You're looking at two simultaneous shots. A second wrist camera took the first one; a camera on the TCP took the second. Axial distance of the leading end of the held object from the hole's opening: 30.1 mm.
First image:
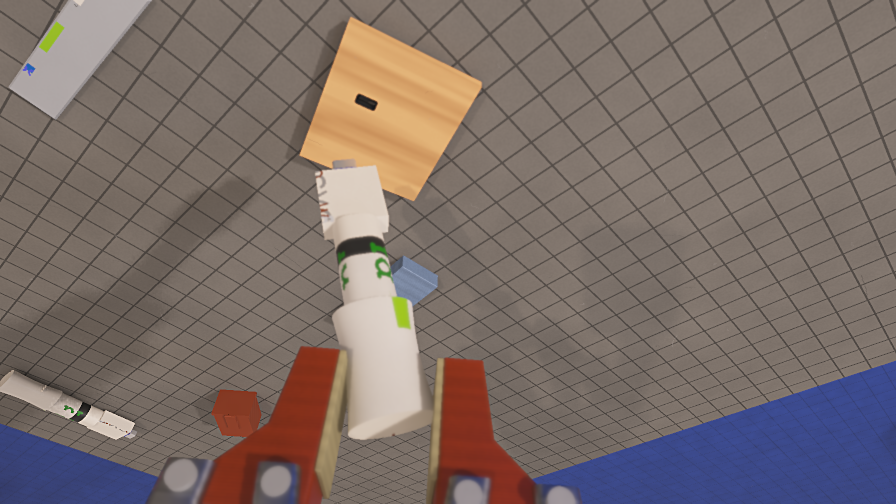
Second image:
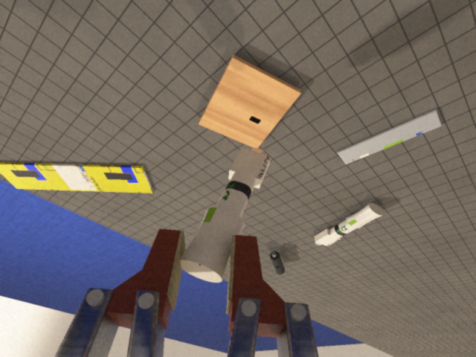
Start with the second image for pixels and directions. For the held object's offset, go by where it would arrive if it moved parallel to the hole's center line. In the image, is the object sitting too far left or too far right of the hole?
Right

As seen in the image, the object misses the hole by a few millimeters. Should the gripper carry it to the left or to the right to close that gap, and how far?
To the left, 2.6 mm

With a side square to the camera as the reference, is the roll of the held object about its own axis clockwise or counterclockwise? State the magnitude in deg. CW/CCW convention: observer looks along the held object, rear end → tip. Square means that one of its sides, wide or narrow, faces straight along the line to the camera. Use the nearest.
Hard to tell from this view: somewhere between 8.0 degrees clockwise and 21.0 degrees counterclockwise. A closer look or another angle would help.

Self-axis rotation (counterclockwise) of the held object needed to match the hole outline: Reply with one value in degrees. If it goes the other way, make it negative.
-22.4

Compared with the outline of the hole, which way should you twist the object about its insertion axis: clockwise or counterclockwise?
Twist it clockwise.

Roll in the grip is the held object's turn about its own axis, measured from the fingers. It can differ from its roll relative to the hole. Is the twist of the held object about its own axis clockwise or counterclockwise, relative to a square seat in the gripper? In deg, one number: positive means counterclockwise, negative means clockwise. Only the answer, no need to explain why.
-0.9

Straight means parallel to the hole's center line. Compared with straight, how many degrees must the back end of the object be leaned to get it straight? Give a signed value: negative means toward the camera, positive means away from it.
+7.5°

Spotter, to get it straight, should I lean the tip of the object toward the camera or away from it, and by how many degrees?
Toward the camera, 7.5°

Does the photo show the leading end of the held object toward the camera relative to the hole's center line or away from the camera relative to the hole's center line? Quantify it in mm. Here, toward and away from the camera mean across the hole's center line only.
toward, 2.6 mm

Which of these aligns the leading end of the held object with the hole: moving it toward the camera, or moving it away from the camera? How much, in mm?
away, 2.6 mm

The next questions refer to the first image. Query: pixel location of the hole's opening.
[366, 102]

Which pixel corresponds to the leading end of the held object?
[344, 163]

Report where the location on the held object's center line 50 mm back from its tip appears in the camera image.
[372, 311]

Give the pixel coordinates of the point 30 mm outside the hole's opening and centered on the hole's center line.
[352, 156]

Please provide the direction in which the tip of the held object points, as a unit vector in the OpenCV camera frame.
[-0.25, -0.76, 0.60]

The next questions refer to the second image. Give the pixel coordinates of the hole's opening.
[255, 120]

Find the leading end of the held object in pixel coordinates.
[258, 150]

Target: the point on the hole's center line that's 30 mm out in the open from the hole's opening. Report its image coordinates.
[253, 154]

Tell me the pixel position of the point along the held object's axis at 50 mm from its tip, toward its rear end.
[225, 217]

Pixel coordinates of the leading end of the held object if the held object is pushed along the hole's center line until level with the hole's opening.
[259, 116]

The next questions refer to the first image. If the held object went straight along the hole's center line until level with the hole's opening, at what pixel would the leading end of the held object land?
[358, 109]

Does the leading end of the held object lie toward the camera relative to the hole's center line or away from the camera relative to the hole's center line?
away
